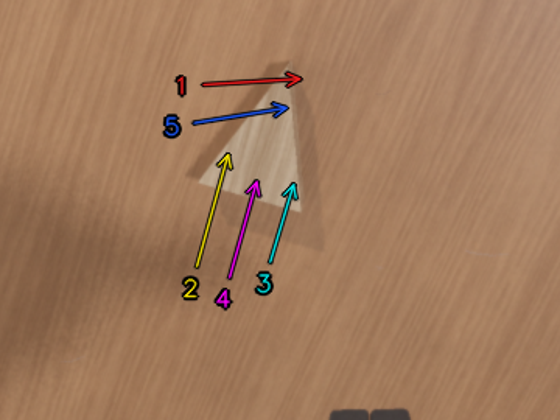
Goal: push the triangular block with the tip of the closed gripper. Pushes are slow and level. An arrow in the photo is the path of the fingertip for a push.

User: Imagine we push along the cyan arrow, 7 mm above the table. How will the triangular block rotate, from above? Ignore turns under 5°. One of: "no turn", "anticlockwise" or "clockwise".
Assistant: anticlockwise
